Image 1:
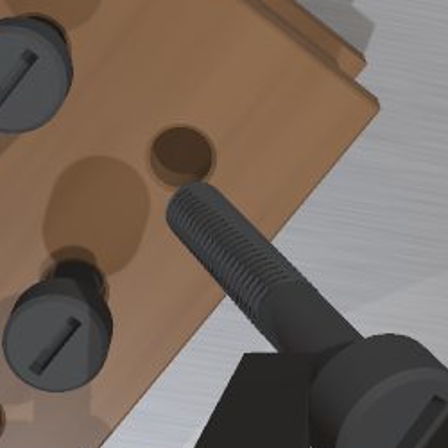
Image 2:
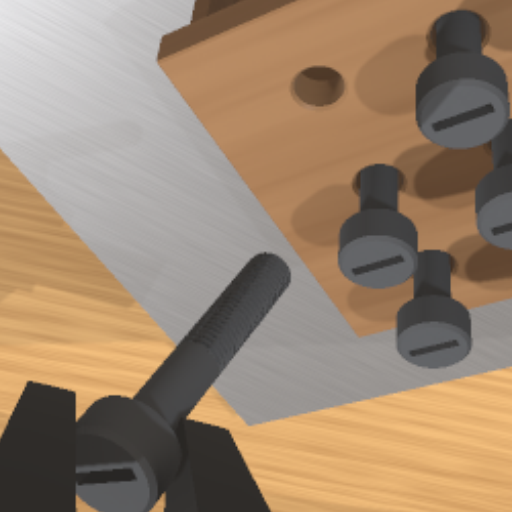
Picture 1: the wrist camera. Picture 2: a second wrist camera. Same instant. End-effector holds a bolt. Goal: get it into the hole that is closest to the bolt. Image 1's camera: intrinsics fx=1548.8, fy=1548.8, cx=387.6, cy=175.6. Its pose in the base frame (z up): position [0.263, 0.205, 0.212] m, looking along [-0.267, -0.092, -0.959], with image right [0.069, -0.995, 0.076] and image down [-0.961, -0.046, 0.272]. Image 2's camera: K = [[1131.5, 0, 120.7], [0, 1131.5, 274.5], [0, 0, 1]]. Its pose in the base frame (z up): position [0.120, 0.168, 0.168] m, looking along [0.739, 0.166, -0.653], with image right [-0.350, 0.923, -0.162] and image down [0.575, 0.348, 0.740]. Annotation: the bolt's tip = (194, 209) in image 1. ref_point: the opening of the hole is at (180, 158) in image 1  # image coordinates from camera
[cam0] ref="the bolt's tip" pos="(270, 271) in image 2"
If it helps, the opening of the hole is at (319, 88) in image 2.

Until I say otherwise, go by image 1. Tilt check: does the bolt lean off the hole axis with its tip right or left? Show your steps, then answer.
Tip at (194, 209)
30 mm back along its center line: (330, 356)
If it were straight, that would be at (176, 324)
The difference has a component of 151.8 px right
At about 12.92 px/mm, that's 151.8 / 12.92 = 11.7 mm
Its rear end leans asin(11.7 / 30) = 23° that way, so its tip points left
=> left
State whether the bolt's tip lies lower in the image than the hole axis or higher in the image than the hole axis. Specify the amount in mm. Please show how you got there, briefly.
Tip at (194, 209), hole at (180, 158)
Gap along the axis ≈ 33.9 mm
Pushed straight in, it lands at (207, 123)
Its miss has a component of 34.3 px up in the image
Scale that way ≈ 8.35 px/mm
Offset = 34.3 / 8.35 = 4.1 mm
=> 4.1 mm higher
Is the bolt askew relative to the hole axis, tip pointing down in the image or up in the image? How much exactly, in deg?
8° up
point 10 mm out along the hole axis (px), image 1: (176, 182)
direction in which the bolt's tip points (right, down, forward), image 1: [-0.46, -0.37, 0.81]
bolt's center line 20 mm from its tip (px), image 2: (203, 353)
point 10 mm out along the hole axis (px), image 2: (315, 134)
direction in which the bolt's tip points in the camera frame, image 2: [0.48, -0.47, 0.74]
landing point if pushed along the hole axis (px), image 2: (287, 101)
